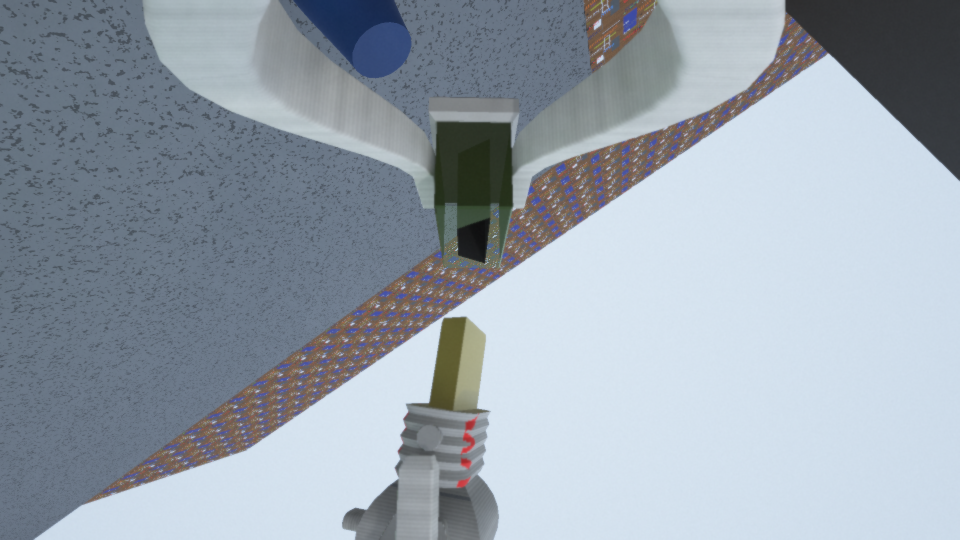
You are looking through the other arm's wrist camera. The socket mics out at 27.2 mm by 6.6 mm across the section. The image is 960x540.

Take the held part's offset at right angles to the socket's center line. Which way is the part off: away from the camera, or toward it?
away
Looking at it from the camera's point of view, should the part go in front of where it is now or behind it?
front
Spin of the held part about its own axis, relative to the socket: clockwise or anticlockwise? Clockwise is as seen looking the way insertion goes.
Anticlockwise
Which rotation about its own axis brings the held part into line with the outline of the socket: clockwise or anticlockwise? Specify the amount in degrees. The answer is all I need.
Clockwise, 10.7°
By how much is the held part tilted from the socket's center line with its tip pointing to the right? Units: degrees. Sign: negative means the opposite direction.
+7.7
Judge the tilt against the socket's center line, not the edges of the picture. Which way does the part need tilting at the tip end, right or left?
Left
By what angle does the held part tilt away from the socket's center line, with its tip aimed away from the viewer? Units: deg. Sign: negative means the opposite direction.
-3.2
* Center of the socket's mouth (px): (472,243)
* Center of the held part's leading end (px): (464,325)
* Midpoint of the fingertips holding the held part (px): (445,448)
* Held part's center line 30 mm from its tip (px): (443,472)
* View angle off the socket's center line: 68.6°
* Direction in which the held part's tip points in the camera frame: [0.13, -0.96, 0.26]
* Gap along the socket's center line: 17.1 mm
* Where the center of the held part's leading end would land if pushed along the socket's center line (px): (465,251)
